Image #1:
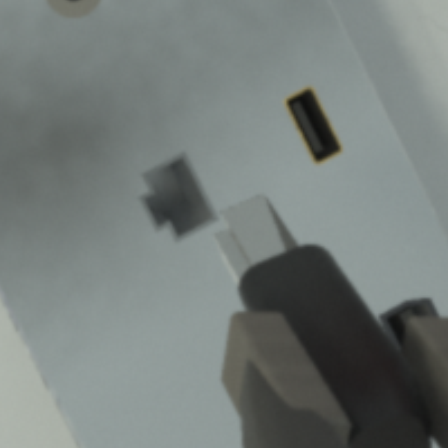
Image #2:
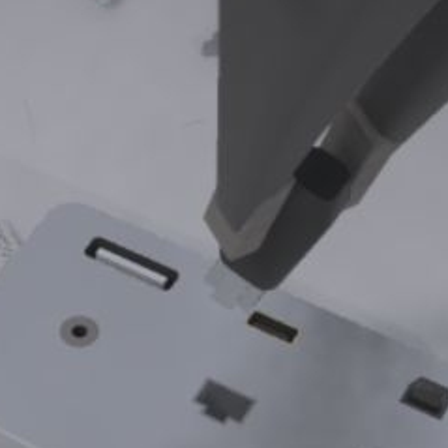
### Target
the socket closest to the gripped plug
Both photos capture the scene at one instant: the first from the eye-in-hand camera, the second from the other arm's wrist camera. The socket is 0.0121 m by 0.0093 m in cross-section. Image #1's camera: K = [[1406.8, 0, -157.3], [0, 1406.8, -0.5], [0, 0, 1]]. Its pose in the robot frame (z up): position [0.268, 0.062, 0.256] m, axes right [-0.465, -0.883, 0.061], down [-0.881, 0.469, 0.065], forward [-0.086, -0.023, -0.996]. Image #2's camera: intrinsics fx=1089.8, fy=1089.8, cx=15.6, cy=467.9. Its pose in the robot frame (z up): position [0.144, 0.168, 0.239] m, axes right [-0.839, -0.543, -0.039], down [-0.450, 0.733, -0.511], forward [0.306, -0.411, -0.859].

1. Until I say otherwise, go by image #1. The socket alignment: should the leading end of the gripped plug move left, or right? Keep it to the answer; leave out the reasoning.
Right

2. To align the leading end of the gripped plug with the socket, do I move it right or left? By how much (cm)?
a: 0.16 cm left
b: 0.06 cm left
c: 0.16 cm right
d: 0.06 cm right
c

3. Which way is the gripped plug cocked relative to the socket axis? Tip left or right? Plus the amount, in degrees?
1° left

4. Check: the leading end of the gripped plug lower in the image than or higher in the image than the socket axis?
Higher

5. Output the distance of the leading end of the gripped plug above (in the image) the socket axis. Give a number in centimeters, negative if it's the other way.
+0.32

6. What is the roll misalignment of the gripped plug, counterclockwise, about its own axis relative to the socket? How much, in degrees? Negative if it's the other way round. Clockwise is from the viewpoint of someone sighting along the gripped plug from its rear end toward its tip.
-2

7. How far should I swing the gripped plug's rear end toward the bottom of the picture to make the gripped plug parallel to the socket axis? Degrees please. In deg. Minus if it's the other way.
-19

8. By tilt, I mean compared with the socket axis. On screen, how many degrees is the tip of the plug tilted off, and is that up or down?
19°, up
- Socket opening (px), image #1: (180, 197)
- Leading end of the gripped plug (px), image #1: (253, 232)
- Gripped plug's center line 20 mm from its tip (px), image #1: (305, 314)
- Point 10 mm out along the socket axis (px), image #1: (198, 209)
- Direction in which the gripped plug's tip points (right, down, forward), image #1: [-0.07, -0.38, 0.92]
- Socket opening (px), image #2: (224, 401)
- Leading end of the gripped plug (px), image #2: (233, 285)
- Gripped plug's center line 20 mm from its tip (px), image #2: (266, 243)
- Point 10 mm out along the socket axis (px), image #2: (229, 376)
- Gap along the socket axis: 4.02 cm
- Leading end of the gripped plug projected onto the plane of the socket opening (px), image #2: (211, 394)
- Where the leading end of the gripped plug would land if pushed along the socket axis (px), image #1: (171, 179)

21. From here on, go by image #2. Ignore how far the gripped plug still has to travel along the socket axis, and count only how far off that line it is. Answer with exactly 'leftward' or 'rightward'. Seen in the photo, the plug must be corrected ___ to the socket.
rightward

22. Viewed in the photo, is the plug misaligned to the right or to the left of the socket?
Left
